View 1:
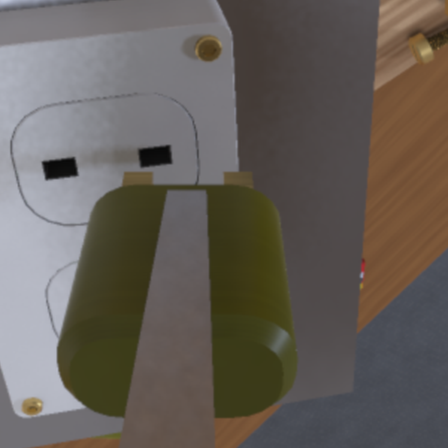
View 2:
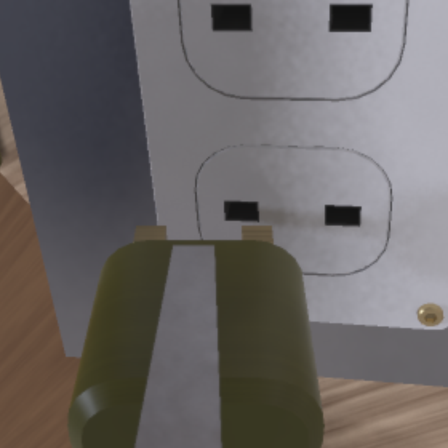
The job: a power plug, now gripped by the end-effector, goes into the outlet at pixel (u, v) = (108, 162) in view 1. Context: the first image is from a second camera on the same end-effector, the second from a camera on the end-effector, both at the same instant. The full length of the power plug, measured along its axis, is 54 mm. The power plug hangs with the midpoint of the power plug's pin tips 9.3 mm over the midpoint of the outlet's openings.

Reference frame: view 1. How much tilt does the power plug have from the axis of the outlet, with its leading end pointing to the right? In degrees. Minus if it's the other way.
9
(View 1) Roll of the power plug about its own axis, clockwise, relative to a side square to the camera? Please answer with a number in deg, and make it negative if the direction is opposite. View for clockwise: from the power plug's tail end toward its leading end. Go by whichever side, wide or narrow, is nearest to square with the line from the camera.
-4
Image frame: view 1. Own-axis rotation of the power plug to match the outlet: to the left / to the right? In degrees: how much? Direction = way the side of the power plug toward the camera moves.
Left, 3°
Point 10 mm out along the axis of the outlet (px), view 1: [109, 187]
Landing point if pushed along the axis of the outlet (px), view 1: [183, 155]
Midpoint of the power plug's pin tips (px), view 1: [188, 177]
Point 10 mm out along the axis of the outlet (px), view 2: [287, 241]
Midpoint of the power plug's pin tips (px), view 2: [204, 232]
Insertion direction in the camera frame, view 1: [-0.15, -0.48, 0.86]
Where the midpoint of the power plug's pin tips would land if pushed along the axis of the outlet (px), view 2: [211, 207]
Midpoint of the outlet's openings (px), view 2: [291, 213]
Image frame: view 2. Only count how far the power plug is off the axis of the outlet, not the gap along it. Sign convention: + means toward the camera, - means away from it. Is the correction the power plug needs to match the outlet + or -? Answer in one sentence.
The correction is +.
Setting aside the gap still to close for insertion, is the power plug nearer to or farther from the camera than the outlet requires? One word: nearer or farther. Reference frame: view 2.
farther
